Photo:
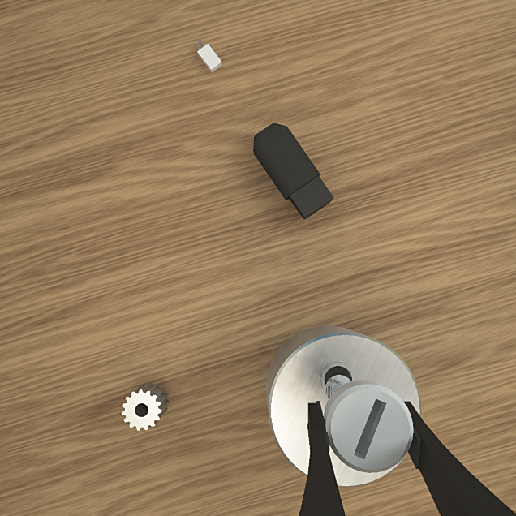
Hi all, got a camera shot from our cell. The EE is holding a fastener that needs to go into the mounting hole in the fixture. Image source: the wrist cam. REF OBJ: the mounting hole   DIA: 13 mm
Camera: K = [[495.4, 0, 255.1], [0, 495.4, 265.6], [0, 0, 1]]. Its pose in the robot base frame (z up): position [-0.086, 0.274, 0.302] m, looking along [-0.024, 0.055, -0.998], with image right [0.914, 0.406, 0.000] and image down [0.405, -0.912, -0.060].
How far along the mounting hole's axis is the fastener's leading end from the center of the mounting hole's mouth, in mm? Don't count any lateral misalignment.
Can't tell exactly from nearly end-on: about 3 to 28 mm. A look from the side would settle it.
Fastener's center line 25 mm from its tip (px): [346, 398]
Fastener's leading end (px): [339, 388]

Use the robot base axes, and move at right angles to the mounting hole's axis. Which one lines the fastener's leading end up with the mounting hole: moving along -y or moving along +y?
+y
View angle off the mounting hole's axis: 13 deg
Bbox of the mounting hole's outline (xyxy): [324, 365, 352, 394]

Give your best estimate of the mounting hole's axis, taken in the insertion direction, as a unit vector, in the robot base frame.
[0.00, 0.00, -1.00]
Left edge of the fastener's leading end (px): [325, 388]
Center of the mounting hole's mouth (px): [338, 380]
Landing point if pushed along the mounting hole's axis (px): [330, 379]
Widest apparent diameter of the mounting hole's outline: 28 px
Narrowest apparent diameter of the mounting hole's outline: 28 px

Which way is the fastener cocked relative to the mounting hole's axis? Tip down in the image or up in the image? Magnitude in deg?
3 deg down

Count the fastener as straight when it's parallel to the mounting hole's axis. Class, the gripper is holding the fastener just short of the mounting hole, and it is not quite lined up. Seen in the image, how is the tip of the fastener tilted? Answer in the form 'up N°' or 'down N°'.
down 3°
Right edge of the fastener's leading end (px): [353, 389]
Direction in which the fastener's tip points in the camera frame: [0.06, 0.11, 0.99]

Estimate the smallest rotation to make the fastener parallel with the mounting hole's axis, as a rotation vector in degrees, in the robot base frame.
[1, 5, 0]

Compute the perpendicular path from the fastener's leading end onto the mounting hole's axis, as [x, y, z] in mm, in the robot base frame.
[3.2, 1.2, 0.0]
